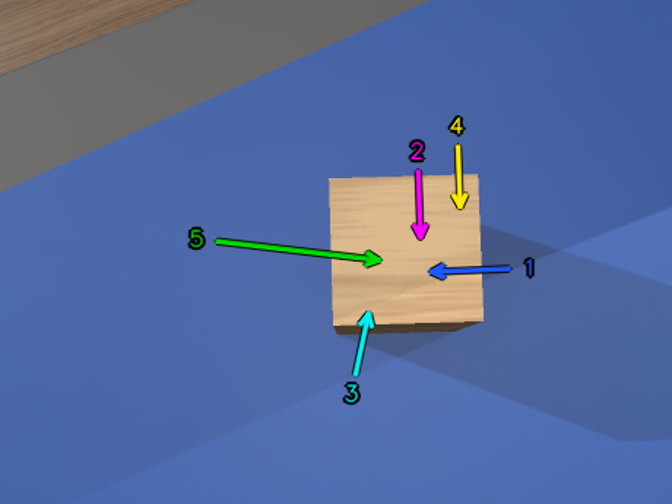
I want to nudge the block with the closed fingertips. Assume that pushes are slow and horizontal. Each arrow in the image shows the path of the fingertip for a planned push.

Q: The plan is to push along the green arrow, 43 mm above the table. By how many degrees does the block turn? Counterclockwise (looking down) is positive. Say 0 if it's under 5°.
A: 0

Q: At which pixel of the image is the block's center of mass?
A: [399, 263]

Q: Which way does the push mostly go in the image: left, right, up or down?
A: right

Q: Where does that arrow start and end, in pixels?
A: From [217, 241] to [378, 260]
